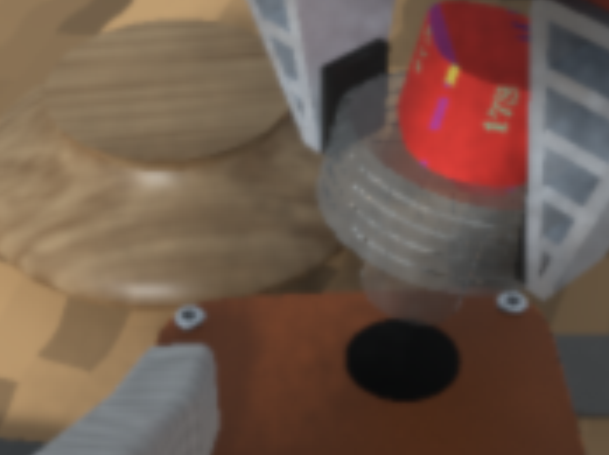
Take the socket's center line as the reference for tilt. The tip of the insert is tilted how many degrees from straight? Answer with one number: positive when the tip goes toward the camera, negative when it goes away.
+5°
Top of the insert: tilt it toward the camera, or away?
Toward
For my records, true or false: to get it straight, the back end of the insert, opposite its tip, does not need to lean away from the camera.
True
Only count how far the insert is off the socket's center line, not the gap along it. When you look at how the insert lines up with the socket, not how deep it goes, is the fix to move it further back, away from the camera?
No
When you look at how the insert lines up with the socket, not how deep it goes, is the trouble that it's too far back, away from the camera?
Yes
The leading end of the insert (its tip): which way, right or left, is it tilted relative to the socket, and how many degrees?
Left, 13°
